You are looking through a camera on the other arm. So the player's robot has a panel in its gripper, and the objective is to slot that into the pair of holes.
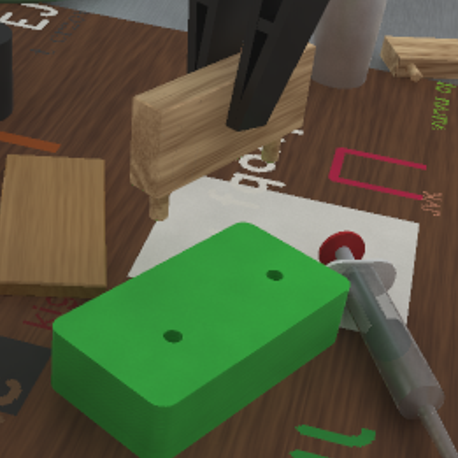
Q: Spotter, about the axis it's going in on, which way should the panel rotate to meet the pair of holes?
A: Counterclockwise
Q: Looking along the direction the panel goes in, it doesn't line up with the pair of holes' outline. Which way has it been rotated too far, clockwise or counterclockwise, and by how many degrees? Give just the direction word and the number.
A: clockwise 2
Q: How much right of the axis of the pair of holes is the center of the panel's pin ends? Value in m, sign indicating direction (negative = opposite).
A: -0.0078
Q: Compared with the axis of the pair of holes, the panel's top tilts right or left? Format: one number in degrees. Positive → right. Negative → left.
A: -2
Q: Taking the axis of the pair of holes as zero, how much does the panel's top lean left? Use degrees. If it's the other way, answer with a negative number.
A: 2
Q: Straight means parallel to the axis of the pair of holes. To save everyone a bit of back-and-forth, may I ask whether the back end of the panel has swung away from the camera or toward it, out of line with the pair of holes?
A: Toward
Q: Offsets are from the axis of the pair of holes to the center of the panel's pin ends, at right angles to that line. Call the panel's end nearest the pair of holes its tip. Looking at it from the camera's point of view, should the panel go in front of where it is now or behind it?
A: front
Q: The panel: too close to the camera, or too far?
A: Too far
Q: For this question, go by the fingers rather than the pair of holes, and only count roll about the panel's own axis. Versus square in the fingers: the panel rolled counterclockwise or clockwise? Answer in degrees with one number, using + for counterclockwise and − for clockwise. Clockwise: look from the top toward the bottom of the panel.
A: 0
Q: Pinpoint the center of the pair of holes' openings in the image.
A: (226, 304)
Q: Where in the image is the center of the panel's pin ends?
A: (216, 187)
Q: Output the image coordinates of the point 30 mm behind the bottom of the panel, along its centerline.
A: (227, 85)
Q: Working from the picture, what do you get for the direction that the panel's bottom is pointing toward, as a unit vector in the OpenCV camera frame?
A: [-0.05, 0.74, 0.67]
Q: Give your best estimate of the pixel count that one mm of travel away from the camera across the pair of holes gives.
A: 2.2
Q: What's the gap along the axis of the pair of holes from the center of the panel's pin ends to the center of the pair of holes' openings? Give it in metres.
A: 0.0300 m
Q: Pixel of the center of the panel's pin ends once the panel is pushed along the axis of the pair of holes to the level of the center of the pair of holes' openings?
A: (203, 276)
